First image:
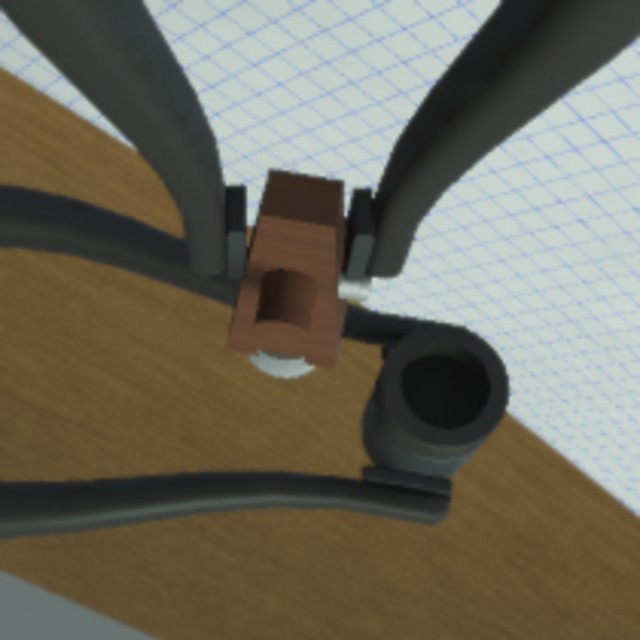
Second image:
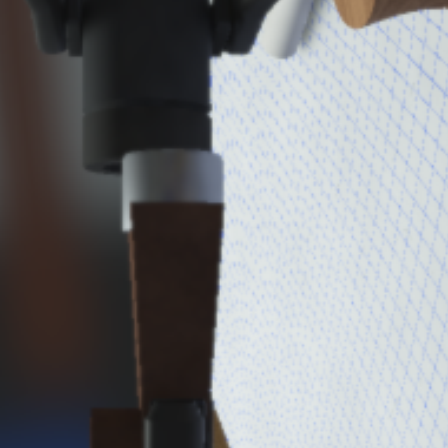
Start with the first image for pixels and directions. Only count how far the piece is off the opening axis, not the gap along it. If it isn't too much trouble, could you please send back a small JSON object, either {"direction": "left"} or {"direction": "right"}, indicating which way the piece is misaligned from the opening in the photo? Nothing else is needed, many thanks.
{"direction": "left"}
